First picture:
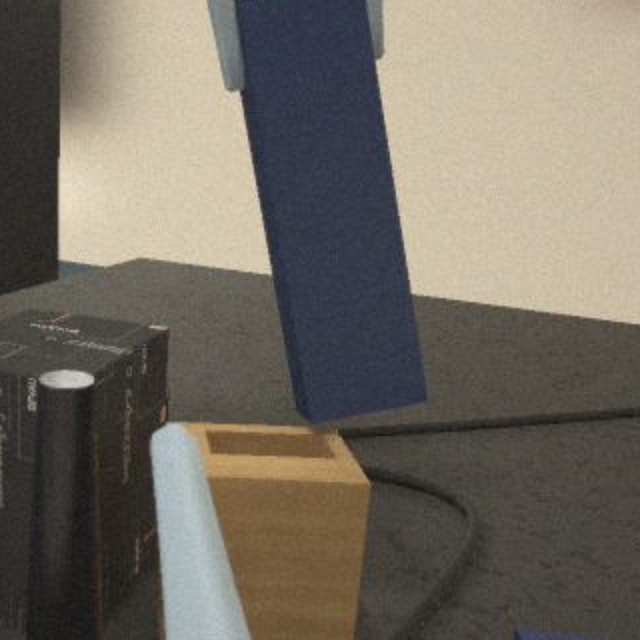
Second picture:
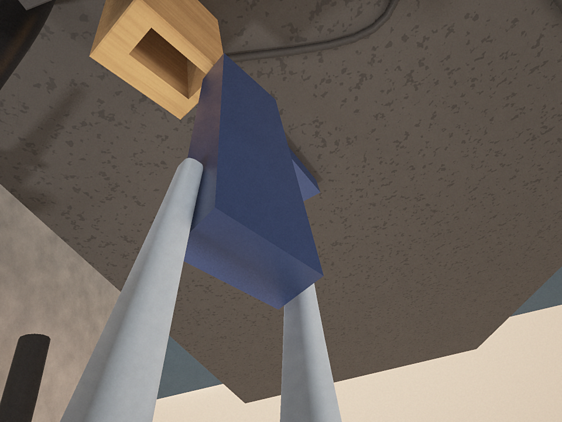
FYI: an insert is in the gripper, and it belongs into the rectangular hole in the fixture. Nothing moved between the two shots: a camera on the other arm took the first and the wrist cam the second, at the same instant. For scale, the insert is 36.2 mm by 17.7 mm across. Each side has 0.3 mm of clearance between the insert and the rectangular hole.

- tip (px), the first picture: (359, 405)
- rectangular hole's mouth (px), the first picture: (268, 444)
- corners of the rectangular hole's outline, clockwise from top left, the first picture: (204, 430), (323, 434), (337, 459), (210, 453)
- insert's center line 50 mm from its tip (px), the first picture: (334, 253)
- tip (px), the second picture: (240, 89)
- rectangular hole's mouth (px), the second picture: (171, 66)
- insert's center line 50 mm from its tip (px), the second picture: (242, 128)
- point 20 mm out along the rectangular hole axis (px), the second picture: (171, 88)
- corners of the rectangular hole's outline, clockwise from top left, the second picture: (151, 27), (210, 77), (188, 99), (128, 54)
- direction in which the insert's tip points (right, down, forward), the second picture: [-0.11, -0.61, 0.79]
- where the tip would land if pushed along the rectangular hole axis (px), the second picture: (238, 82)
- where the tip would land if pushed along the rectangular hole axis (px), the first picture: (357, 426)

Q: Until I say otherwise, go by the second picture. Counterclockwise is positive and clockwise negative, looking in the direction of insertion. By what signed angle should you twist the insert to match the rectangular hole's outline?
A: -5°

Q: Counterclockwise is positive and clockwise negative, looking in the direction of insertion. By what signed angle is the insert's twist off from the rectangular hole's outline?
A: +5°

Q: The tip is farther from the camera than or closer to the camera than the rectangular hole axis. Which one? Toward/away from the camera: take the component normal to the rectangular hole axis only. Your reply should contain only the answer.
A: farther

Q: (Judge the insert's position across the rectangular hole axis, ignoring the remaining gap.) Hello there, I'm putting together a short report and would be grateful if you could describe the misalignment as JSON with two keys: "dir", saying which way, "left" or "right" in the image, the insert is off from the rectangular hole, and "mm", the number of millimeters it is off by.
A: {"dir": "right", "mm": 34.3}

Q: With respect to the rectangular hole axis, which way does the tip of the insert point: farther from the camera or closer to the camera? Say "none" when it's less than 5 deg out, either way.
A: farther

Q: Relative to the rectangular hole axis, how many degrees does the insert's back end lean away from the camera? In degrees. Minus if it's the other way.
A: -13

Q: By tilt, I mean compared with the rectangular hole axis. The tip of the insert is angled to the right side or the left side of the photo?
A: It is angled to the right side.

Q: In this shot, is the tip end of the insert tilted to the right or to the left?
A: It's tilted to the right.

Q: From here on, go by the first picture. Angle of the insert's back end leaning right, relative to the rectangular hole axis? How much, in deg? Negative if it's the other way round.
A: -14

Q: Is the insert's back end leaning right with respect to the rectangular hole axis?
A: no
